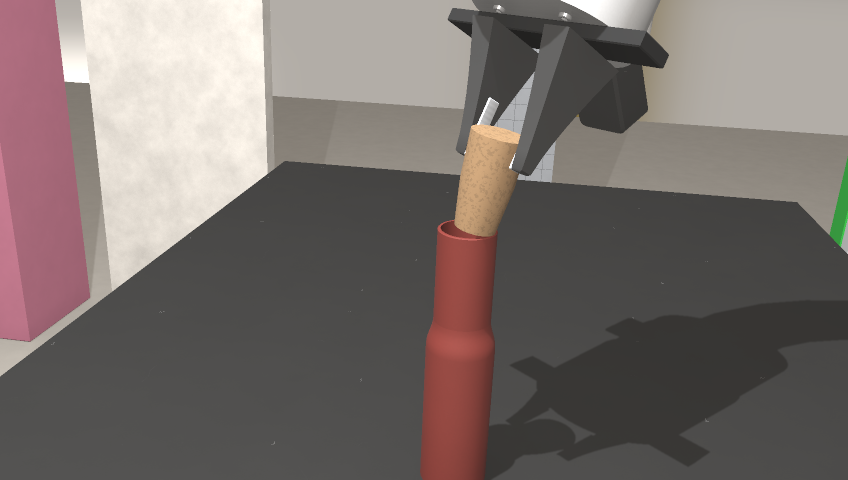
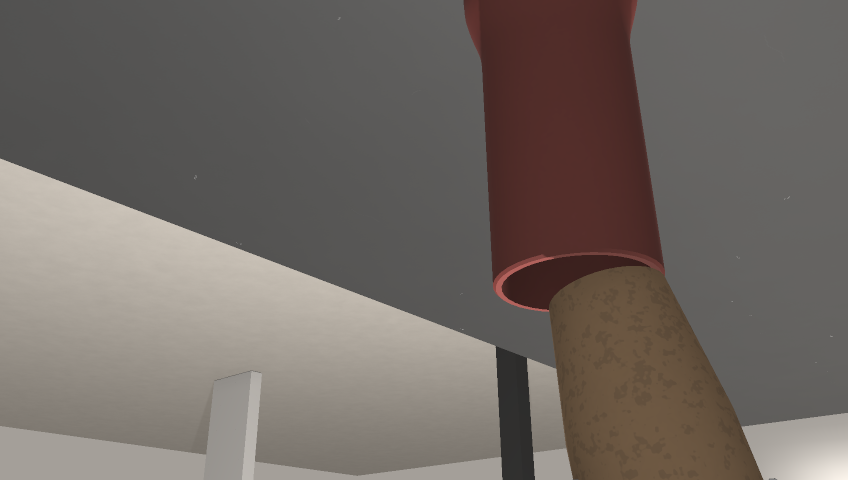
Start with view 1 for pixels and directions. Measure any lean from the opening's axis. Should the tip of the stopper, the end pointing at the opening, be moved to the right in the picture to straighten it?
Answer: Yes

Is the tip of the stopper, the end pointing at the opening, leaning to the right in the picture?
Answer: No

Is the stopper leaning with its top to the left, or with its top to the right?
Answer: Top to the right

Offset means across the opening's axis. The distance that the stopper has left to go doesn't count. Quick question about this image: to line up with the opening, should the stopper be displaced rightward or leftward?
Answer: It should be displaced leftward.

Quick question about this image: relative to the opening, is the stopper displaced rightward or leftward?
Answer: It's displaced rightward.

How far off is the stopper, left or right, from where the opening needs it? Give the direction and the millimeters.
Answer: 3 mm right

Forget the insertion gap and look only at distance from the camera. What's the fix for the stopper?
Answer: Move it away from the camera.

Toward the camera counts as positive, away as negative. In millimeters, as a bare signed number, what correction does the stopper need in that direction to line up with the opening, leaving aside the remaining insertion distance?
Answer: -3
